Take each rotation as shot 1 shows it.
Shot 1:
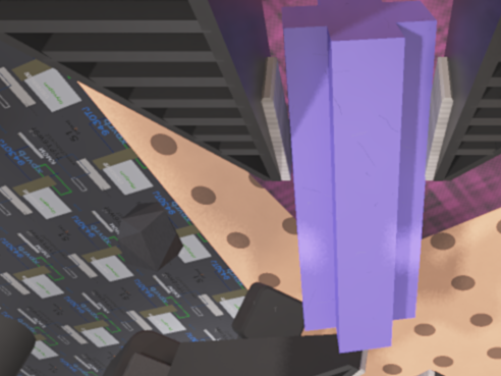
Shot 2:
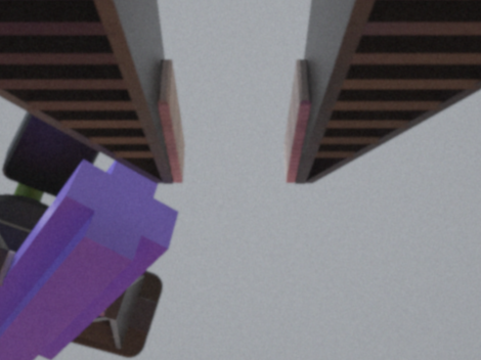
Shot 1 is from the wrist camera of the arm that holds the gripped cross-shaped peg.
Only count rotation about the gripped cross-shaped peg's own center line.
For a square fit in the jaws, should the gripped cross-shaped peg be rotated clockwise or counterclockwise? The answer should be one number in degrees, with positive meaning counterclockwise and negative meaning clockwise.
-8

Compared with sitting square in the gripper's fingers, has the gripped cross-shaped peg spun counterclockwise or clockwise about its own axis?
counterclockwise
